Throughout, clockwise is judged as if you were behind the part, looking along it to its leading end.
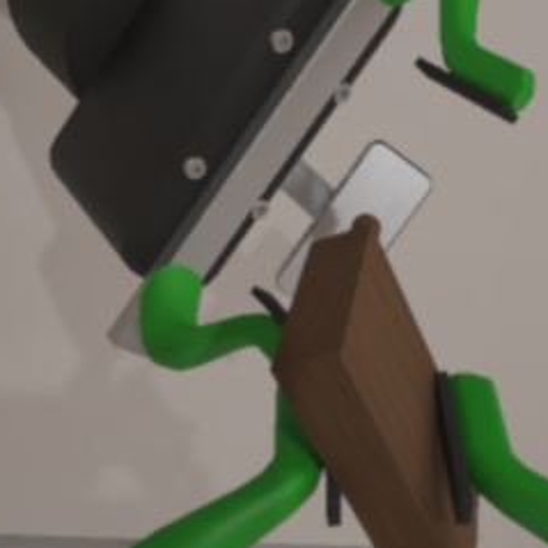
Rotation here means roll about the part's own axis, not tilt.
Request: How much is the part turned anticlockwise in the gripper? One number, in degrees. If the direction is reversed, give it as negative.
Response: 25
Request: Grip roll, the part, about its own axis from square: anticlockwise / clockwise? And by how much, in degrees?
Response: 25° anticlockwise
